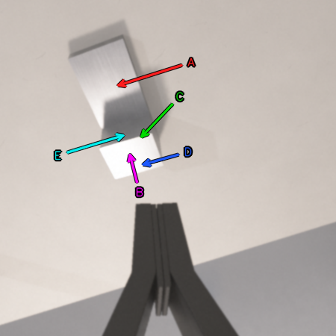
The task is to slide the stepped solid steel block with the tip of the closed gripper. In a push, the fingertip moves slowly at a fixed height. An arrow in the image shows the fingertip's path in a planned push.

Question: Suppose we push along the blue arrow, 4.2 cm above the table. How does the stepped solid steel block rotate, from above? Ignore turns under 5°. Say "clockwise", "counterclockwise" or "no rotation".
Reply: clockwise
